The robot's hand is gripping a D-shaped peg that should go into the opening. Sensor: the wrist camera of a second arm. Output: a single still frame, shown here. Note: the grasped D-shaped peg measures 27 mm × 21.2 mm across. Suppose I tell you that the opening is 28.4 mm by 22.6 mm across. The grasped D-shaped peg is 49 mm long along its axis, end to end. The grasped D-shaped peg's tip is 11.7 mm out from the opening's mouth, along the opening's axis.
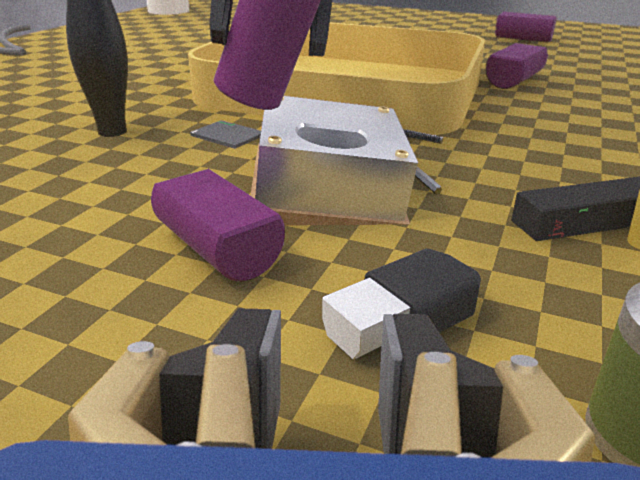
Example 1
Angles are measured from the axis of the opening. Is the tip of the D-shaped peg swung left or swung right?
It's swung left.
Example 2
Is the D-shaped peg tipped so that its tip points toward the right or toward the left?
Its tip points toward the left.
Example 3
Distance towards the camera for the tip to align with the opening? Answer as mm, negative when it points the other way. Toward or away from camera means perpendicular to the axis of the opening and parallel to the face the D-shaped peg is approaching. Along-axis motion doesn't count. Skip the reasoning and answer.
0
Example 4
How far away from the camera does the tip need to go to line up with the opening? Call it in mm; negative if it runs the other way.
0
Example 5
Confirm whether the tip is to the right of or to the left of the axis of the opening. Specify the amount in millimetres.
left, 35 mm
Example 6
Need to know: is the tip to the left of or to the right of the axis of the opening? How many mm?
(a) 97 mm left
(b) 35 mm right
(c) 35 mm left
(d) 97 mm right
c
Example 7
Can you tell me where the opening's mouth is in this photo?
[332, 134]
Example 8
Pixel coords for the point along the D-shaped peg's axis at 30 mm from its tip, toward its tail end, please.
[273, 19]
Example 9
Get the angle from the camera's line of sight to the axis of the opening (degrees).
70°
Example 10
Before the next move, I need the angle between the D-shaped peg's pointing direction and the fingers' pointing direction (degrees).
57°
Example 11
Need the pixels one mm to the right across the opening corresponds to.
2.5
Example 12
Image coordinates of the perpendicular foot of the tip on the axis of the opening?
[336, 105]
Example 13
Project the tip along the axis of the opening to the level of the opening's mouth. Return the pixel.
[244, 123]
